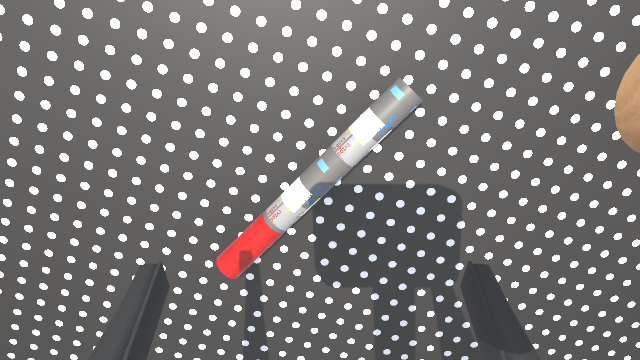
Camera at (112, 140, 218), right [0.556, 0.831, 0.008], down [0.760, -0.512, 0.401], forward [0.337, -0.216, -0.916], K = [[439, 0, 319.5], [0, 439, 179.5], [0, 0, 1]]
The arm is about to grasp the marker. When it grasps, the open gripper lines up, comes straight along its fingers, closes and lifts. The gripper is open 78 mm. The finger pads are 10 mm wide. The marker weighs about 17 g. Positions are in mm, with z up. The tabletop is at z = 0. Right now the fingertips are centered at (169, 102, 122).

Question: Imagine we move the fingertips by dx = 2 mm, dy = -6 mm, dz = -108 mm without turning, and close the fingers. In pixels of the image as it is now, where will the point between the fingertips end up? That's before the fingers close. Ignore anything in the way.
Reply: (308, 150)

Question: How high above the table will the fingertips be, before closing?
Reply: 14 mm

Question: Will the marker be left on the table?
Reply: Yes.
